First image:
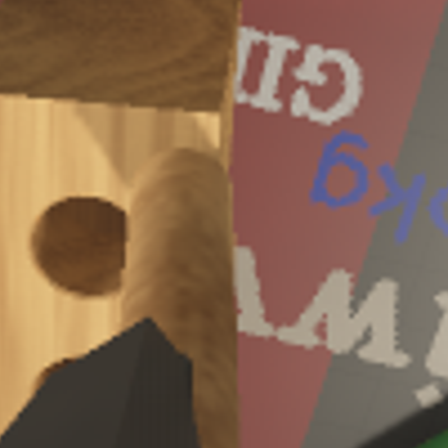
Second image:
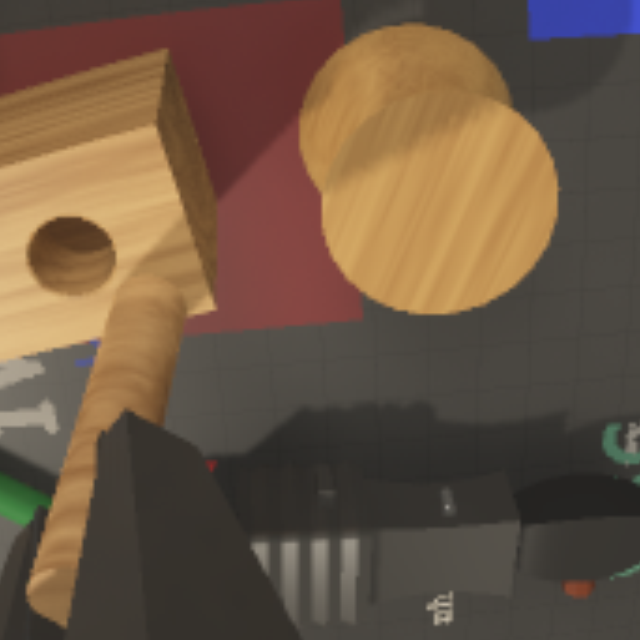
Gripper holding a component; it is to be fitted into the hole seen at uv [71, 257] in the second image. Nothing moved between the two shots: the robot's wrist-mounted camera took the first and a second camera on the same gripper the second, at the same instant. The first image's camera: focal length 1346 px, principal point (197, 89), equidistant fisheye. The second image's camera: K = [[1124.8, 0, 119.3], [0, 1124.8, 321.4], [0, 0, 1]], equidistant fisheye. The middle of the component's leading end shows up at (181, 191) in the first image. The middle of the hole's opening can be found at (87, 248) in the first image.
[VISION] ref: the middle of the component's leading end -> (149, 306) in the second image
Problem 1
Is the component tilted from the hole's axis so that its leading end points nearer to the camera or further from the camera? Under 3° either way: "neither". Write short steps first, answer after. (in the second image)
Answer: If it were straight, the component would be seen about 29° from end-on
It's seen about 36° from end-on
Its back end leans 36 - 29 = 7° further from the camera, so its leading end points nearer to the camera
Answer: Nearer

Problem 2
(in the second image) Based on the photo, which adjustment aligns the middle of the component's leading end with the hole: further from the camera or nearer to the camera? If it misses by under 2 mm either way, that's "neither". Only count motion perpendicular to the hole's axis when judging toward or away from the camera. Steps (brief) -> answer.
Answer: The second image: leading end at (149, 306), hole at (71, 257)
The first image: leading end at (181, 191), hole at (87, 248)
Let g be the gap along the axis, d the offset away from the second image's camera, and s the offset to the right in the second image
s ≈ 13.8 mm
In the second image it looks 4.2 mm out along the axis: 0.45 g + 0.89 d - 0.08 s = 4.2
In the first image it looks 8.5 mm across the axis (right is positive): 0.97 d + 0.24 s = 8.5
Solving: g = 1.2 mm, d = 5.3 mm
Answer: Nearer

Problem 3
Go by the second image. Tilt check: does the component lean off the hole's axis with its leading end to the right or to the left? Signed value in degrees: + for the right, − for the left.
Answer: 3
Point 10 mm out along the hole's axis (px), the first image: (73, 290)
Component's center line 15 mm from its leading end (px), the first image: (179, 268)
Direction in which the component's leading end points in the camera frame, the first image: [0.01, -0.49, 0.87]
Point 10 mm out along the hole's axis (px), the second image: (63, 286)
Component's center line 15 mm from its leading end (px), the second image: (135, 363)
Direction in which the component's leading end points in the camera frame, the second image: [0.16, -0.58, 0.80]
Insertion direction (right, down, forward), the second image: [0.08, -0.49, 0.87]
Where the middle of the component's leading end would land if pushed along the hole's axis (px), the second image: (150, 303)
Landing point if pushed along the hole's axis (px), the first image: (182, 187)

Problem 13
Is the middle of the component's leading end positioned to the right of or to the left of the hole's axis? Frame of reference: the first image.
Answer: Right

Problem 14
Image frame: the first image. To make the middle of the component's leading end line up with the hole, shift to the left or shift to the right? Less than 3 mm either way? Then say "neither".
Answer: Left

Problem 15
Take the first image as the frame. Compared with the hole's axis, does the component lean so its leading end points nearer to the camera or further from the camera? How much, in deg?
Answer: 5° nearer

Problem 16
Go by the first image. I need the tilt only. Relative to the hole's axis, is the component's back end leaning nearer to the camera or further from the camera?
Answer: Further
